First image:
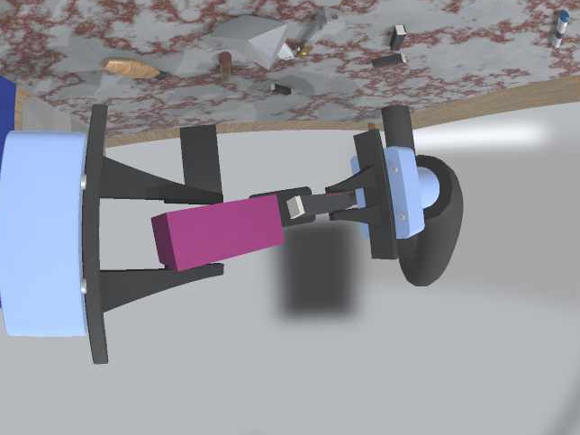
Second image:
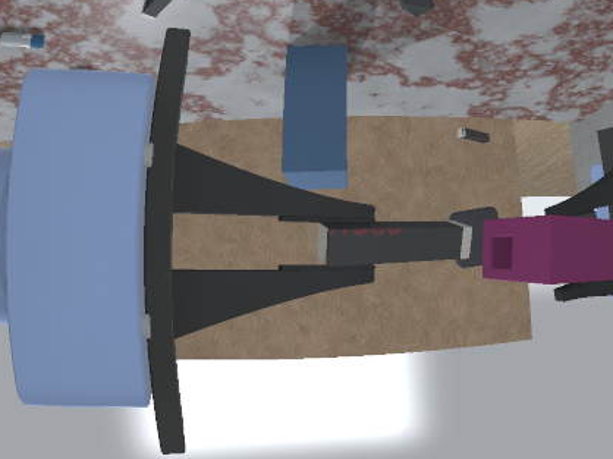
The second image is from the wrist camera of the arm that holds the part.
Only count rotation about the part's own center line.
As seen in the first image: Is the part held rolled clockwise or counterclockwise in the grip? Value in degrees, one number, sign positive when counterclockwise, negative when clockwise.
13.3
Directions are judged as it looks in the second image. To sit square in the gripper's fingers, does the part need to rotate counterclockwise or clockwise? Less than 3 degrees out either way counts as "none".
counterclockwise
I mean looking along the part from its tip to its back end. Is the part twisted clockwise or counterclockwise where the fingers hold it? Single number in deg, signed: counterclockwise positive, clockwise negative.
13.3
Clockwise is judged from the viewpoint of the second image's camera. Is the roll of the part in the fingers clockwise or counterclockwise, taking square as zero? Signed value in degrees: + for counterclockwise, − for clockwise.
-13.3
